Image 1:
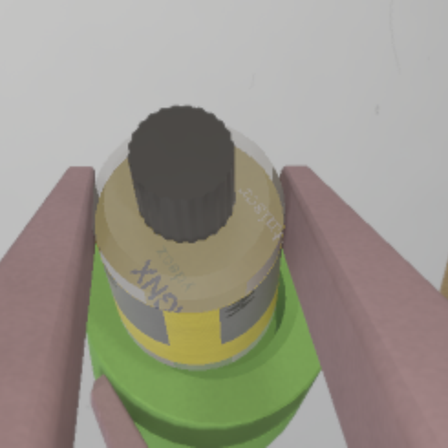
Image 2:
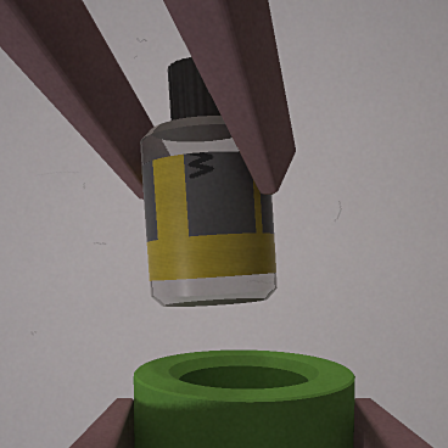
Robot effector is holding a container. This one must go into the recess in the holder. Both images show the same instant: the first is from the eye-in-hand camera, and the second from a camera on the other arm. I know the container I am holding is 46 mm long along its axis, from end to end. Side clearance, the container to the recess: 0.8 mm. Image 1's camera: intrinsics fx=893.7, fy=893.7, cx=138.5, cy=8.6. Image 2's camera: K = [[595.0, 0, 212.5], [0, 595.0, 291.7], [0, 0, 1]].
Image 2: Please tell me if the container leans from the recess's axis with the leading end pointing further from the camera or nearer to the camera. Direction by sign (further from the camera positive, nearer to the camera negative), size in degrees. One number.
-3
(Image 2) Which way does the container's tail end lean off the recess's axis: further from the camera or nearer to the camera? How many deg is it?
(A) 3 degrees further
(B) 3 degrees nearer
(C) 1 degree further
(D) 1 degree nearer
A
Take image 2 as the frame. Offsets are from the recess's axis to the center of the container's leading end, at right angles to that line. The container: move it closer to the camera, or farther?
Farther
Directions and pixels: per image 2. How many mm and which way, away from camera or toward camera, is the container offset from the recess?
3.1 mm toward the camera.
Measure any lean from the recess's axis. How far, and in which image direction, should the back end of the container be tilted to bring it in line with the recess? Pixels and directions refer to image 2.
4° to the right
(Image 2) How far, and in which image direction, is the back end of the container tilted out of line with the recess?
4° to the left
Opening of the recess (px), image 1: [210, 286]
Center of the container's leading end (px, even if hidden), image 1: [196, 291]
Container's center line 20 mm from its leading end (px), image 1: [190, 239]
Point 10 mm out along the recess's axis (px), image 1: [213, 265]
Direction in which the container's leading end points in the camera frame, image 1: [0.09, 0.60, 0.79]
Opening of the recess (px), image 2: [243, 370]
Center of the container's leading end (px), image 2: [214, 302]
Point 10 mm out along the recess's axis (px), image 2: [243, 321]
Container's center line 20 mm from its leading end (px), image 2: [208, 200]
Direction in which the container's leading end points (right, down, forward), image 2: [0.06, 1.00, 0.04]
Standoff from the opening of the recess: 14.2 mm
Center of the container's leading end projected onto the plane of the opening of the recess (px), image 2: [214, 373]
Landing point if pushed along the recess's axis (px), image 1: [192, 320]
